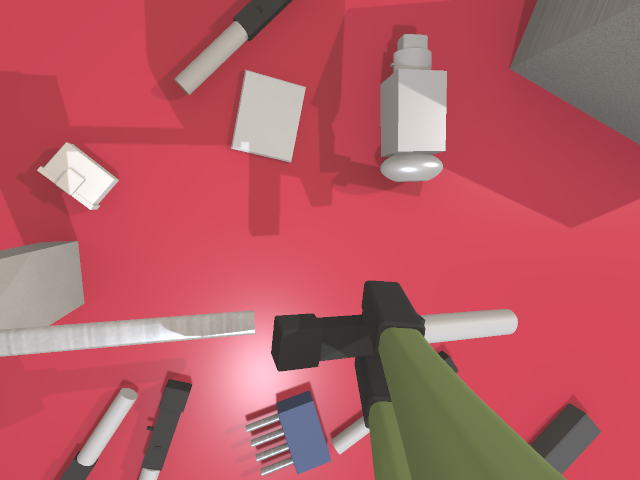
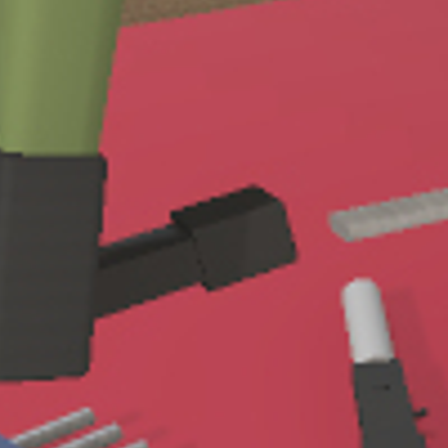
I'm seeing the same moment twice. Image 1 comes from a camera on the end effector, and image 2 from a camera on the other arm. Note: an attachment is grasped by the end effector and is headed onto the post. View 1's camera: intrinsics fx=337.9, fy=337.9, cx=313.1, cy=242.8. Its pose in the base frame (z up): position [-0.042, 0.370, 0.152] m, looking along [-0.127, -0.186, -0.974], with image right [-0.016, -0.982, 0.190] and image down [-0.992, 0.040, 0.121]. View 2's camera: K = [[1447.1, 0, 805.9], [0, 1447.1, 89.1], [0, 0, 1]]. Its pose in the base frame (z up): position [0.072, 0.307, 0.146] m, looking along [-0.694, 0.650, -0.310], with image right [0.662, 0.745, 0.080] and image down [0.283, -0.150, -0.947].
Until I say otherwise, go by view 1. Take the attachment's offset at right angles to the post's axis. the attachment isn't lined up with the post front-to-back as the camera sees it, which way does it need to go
forward, toward the camera
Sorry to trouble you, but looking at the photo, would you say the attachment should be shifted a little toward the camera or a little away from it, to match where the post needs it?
toward
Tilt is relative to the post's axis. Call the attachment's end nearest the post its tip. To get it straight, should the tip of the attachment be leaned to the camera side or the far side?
Lean it 11° to the far side.
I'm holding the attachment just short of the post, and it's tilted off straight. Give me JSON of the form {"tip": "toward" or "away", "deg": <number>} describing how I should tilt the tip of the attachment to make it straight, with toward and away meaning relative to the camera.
{"tip": "away", "deg": 11}
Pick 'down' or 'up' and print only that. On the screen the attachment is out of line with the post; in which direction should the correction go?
up
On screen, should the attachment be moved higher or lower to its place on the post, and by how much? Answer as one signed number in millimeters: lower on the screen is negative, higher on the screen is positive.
+5 mm
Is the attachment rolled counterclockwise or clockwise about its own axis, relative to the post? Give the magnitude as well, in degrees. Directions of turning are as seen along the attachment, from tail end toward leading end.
11 degrees counterclockwise
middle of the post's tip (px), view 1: [254, 322]
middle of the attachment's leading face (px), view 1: [276, 343]
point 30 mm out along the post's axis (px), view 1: [382, 311]
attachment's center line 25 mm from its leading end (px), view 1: [371, 334]
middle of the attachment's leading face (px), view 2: [278, 221]
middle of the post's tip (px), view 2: [339, 227]
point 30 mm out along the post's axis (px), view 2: [44, 293]
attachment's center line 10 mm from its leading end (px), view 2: [185, 252]
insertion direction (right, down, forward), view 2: [0.75, -0.15, 0.65]
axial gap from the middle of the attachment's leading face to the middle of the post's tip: 5 mm
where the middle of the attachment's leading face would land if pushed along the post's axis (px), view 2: [318, 212]
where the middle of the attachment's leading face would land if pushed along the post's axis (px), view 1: [255, 345]
